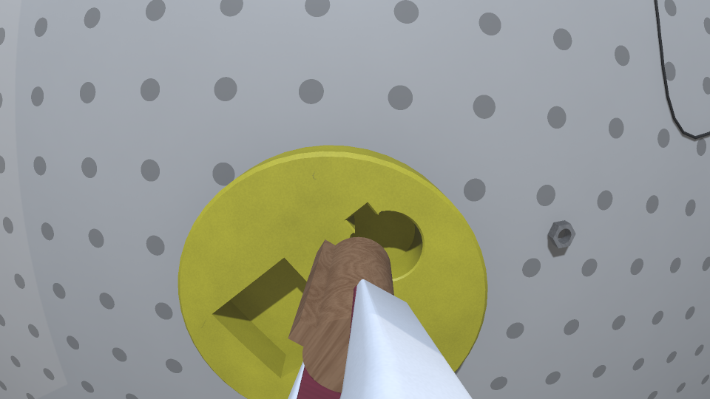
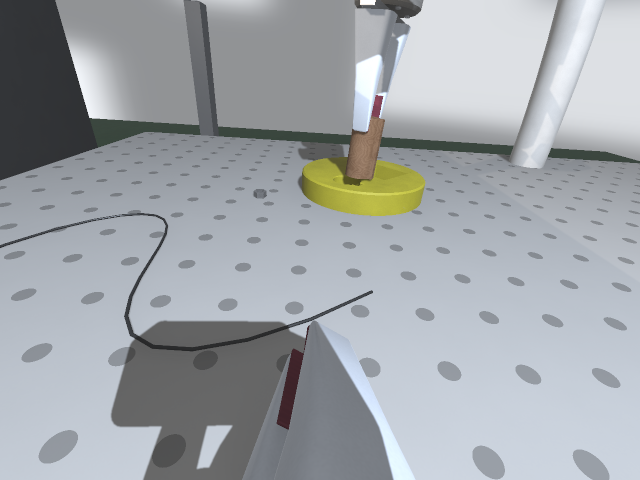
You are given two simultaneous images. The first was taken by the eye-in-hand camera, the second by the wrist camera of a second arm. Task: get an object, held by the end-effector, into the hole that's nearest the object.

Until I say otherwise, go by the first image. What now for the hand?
Swing the object's tail end 3° right, pivoting on its leading end. Roll it 20° clockwise, as seen from its tail end. Move the object 13.3 mm right and 5.5 mm closer to the camera. Then slide it straight in.

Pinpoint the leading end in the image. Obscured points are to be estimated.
[358, 267]

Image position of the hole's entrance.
[386, 247]

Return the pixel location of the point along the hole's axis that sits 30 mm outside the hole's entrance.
[394, 278]

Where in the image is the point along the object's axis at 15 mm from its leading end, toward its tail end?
[357, 283]

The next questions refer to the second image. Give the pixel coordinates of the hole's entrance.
[347, 179]

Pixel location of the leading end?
[357, 175]

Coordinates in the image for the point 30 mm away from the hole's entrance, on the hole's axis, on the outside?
[350, 153]

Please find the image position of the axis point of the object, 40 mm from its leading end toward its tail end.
[363, 139]

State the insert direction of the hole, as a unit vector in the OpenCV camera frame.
[-0.06, 0.87, 0.48]

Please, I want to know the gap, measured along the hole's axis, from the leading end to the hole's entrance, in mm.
3.5 mm

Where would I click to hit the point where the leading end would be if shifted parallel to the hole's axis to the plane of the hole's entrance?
[356, 178]

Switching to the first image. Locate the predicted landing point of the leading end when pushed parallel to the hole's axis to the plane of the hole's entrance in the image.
[357, 264]

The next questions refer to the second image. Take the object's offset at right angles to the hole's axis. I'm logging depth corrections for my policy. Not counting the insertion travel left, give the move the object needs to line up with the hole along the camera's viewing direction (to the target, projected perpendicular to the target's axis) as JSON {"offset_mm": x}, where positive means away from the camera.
{"offset_mm": -9.8}

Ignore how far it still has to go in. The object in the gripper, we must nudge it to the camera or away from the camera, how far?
To the camera, 9.8 mm.
